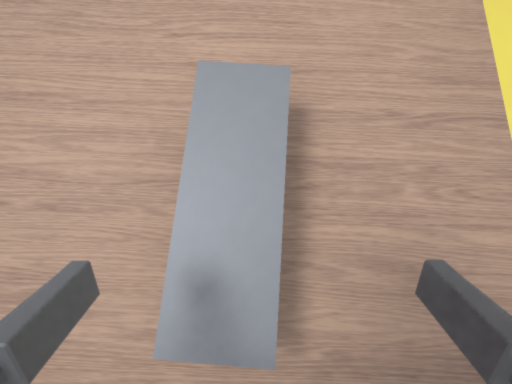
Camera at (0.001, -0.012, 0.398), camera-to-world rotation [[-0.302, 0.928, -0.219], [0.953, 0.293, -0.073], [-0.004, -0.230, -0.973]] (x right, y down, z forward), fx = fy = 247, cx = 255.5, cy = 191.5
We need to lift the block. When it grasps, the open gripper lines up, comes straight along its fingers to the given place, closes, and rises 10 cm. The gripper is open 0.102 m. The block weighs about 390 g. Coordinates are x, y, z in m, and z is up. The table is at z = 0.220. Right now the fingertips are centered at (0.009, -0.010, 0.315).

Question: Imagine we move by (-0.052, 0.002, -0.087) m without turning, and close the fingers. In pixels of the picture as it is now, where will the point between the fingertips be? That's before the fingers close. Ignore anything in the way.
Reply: (282, 190)

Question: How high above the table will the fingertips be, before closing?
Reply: 0.009 m

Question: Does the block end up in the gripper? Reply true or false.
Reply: false
